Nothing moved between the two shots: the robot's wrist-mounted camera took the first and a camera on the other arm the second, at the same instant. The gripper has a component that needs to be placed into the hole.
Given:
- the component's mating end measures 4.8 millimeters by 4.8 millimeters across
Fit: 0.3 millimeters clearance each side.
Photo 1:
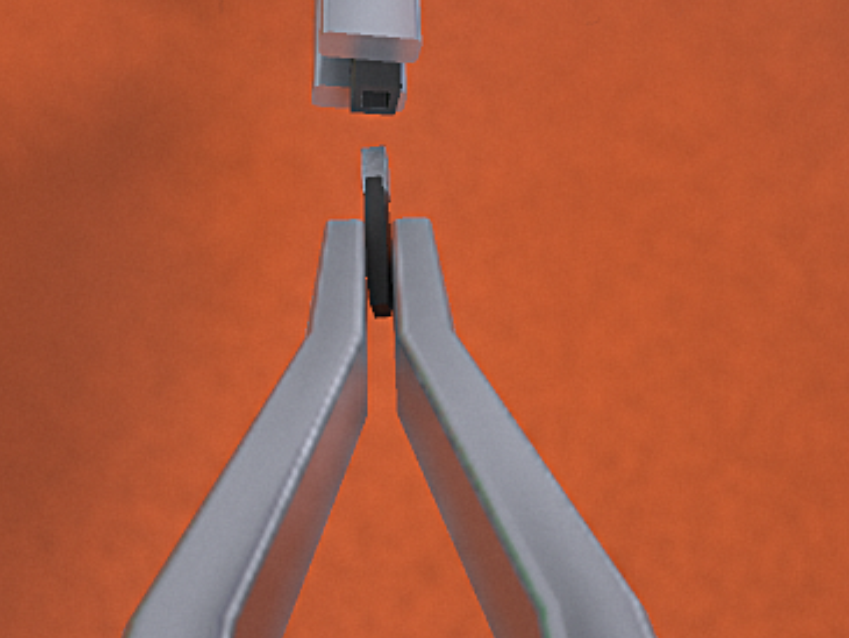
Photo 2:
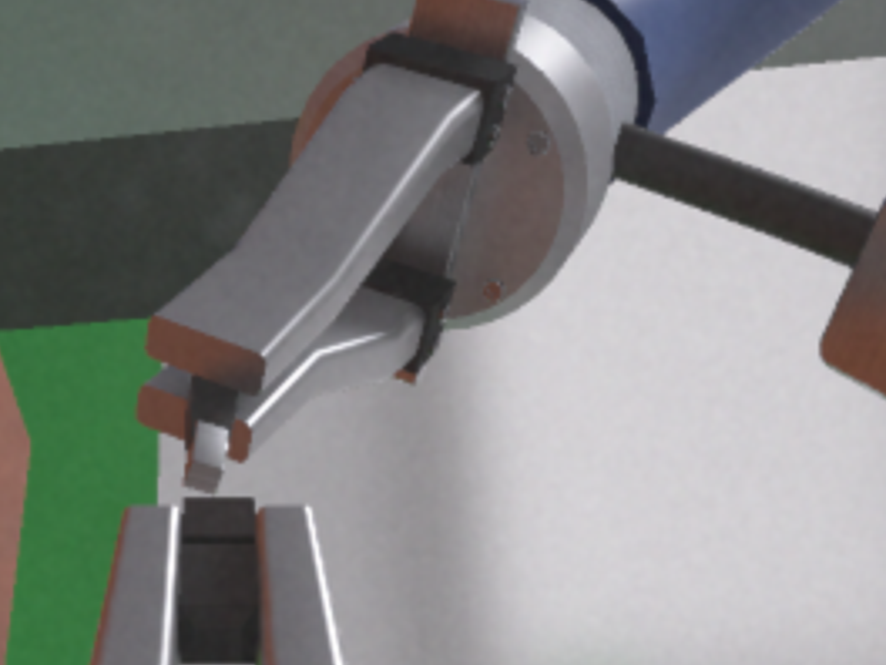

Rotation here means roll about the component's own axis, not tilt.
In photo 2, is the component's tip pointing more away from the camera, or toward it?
Toward
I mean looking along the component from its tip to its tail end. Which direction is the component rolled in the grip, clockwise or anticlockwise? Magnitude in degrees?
9.0° clockwise
